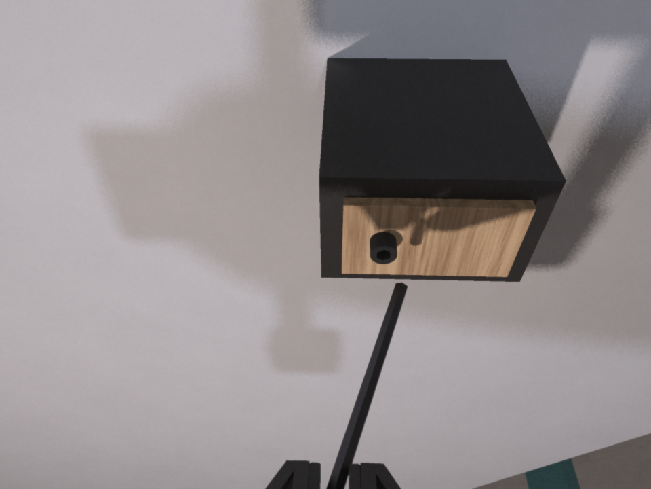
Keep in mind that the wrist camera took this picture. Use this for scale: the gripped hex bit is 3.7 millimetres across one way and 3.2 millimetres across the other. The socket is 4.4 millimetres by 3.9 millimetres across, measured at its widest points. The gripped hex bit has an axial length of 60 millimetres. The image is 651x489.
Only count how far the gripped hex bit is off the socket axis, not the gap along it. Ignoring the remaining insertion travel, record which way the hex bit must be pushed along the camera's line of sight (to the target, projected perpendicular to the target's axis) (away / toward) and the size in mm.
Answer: Toward, 2.5 mm
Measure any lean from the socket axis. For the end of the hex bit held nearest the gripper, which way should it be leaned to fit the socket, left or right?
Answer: right
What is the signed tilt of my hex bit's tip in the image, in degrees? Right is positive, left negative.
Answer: 18°
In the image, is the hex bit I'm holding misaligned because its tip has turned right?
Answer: Yes
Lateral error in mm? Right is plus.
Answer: 4.1 mm
